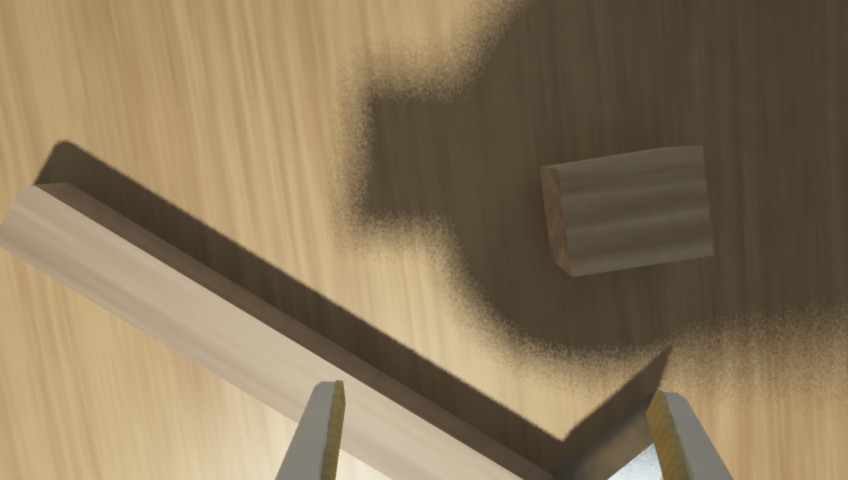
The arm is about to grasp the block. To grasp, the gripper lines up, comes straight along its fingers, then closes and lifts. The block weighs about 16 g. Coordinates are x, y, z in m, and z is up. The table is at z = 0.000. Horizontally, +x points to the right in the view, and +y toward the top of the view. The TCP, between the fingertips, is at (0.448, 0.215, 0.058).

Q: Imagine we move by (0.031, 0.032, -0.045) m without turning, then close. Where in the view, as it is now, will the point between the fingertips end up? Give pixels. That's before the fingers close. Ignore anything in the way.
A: (595, 222)

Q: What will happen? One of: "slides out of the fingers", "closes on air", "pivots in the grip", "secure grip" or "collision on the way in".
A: secure grip
